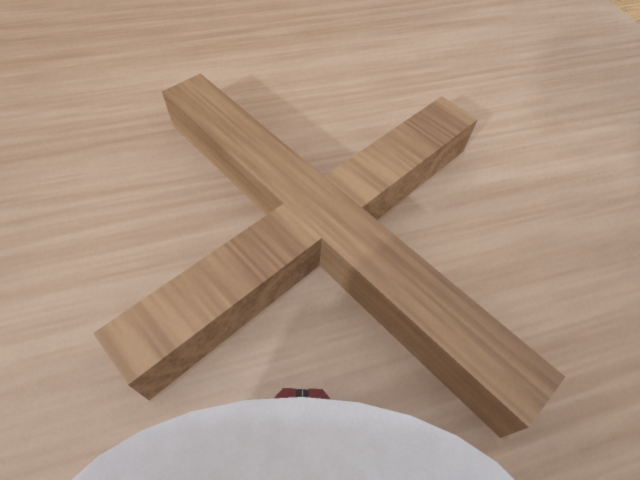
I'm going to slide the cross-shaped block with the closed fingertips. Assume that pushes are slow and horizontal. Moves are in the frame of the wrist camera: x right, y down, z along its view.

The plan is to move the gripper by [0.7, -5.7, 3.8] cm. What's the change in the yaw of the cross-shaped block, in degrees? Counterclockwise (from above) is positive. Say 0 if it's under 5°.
0

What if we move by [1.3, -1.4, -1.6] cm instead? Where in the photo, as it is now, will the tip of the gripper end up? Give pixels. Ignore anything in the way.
[358, 360]

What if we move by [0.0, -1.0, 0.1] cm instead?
[302, 358]

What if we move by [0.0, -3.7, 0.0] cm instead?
[302, 255]
